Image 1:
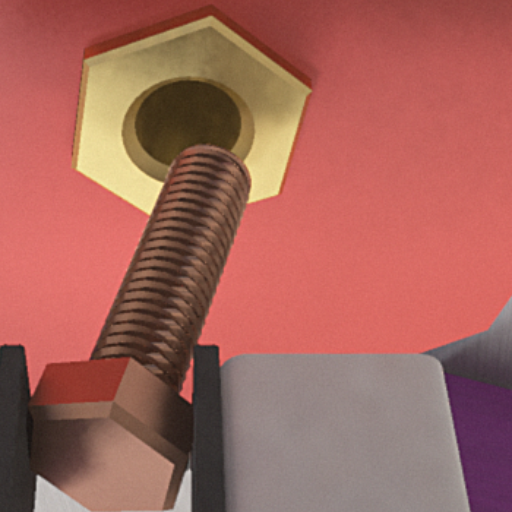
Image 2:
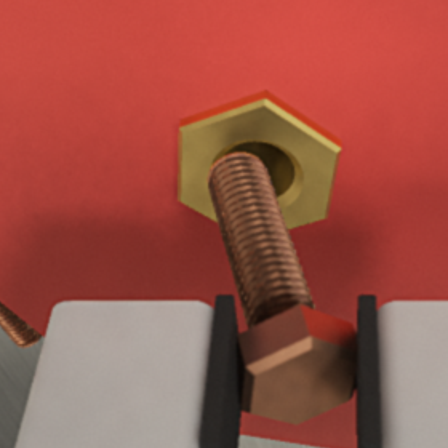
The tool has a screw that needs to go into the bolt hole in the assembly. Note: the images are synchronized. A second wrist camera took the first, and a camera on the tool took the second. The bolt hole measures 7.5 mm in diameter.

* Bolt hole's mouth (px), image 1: [188, 133]
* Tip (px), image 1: [212, 176]
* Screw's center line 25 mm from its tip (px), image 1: [107, 445]
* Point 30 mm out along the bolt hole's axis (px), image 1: [195, 474]
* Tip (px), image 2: [236, 176]
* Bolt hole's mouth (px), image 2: [256, 177]
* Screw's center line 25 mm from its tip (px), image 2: [298, 372]
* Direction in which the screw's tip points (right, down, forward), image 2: [-0.26, -0.75, 0.60]
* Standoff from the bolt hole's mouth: 2.2 mm
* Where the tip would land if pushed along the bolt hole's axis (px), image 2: [238, 161]
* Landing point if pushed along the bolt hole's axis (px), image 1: [211, 157]
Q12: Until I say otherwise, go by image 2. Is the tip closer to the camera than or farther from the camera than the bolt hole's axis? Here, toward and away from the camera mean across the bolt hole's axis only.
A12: Closer
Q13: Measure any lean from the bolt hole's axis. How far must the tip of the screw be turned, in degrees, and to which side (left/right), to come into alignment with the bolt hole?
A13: 15.1 degrees, right
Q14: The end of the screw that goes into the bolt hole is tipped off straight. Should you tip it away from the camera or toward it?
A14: toward
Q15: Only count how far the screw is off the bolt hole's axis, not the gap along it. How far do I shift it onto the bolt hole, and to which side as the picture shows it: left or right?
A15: 2.0 mm to the right
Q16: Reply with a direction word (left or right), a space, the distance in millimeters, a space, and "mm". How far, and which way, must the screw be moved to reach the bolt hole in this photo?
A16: right 2.0 mm
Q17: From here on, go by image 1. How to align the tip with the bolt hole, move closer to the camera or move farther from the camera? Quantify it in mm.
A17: Closer, 2.1 mm
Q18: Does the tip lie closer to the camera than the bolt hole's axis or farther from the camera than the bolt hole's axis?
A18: Farther
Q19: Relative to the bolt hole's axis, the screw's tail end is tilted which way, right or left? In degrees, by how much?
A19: Left, 15.3 degrees
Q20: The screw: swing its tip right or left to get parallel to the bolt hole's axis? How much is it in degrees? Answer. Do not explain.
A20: Left, 15.3 degrees
